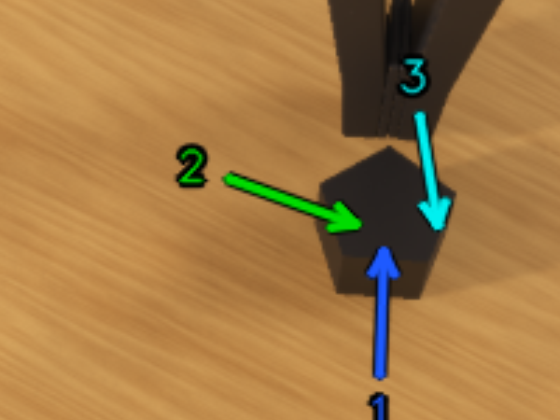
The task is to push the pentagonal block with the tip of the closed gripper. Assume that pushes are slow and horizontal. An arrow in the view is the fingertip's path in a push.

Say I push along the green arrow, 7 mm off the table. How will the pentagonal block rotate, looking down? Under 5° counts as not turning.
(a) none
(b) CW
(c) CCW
a
